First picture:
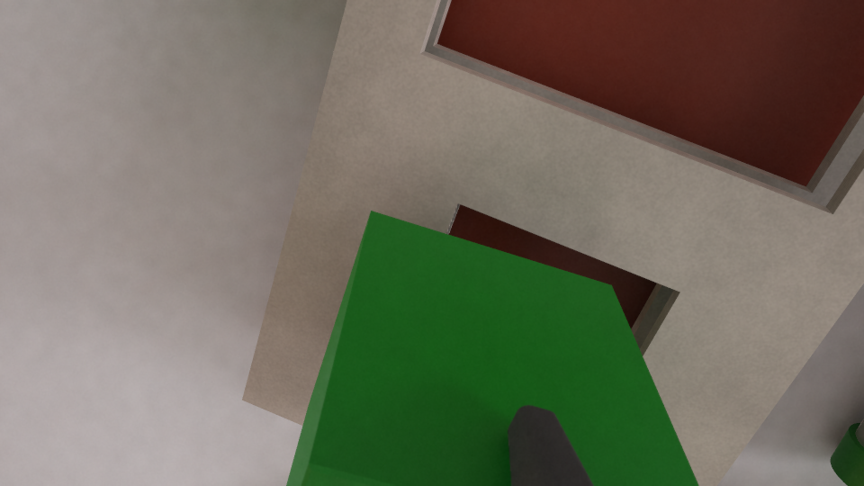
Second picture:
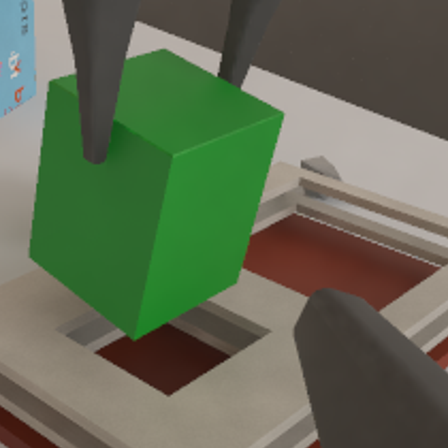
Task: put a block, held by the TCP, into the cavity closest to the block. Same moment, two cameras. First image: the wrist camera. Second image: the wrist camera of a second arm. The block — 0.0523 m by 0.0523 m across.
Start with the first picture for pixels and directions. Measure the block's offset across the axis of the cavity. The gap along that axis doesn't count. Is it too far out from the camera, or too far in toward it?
Too far in toward the camera, 3.6 mm.

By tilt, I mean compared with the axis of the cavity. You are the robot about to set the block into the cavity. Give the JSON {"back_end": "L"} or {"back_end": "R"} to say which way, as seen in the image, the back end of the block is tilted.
{"back_end": "R"}

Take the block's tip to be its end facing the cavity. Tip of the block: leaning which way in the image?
Left

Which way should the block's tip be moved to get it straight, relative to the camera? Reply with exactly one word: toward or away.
away

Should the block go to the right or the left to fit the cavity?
It should go to the right.

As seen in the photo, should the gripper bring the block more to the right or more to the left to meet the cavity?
It should bring it more to the right.
